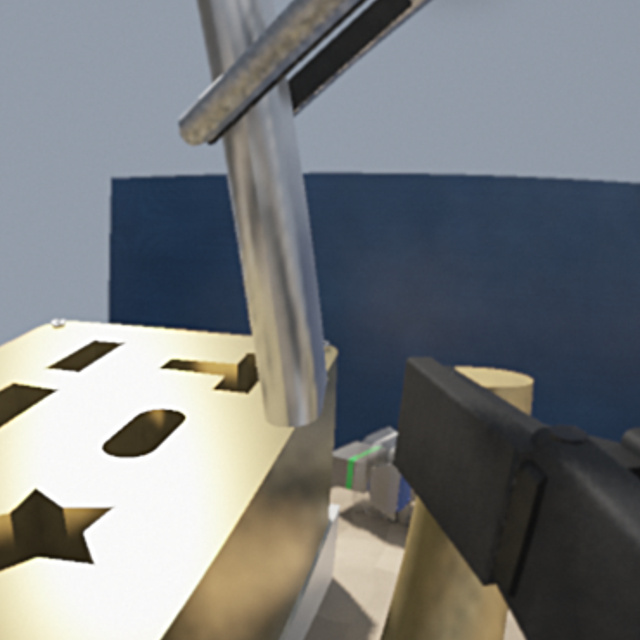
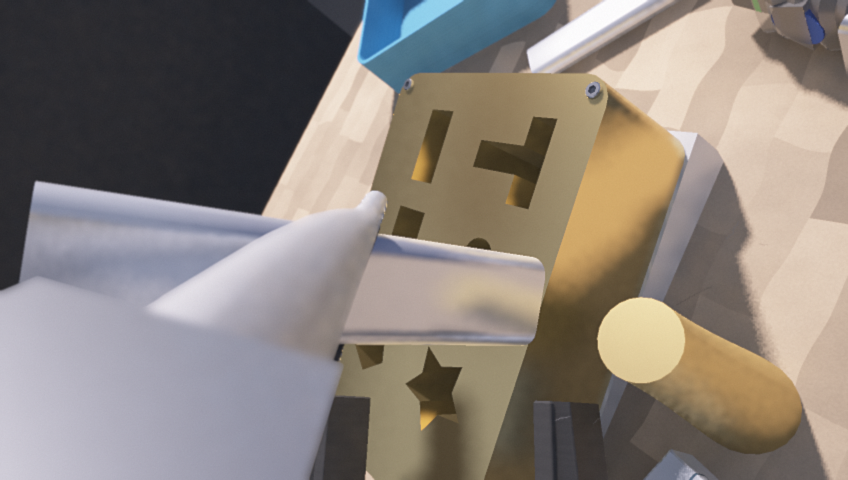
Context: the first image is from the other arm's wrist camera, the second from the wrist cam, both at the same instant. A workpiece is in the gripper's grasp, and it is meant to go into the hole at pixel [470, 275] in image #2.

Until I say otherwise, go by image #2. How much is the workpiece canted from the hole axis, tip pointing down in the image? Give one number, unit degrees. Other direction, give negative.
-4
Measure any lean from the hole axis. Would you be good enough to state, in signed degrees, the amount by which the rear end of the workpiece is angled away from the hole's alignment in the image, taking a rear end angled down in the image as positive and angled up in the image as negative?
+4°
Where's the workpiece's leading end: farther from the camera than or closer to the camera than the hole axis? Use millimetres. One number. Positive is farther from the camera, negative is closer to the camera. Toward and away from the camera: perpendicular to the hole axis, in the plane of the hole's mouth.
-33.2
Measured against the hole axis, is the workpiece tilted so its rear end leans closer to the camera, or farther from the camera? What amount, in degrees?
6 degrees farther
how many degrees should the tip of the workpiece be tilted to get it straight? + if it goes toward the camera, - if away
-6°
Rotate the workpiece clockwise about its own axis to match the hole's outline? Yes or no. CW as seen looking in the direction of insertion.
Yes
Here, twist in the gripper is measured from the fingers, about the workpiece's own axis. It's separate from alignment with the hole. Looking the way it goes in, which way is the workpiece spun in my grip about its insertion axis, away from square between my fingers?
Counterclockwise
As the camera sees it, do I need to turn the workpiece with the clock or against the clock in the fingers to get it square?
with
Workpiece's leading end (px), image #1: [297, 396]
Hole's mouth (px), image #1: [145, 431]
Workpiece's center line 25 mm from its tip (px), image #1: [281, 273]
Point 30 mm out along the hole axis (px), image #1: [135, 298]
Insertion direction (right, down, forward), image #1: [0.06, 0.97, 0.25]
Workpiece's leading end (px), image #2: [526, 301]
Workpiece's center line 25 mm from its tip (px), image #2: [456, 295]
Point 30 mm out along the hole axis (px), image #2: [404, 261]
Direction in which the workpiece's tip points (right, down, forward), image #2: [0.80, 0.12, 0.58]
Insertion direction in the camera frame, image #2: [0.72, 0.19, 0.66]
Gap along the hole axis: 12.0 mm
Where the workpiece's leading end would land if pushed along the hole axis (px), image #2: [550, 305]
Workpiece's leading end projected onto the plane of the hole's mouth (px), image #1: [296, 450]
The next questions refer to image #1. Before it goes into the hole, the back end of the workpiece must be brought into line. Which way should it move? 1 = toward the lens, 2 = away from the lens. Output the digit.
2
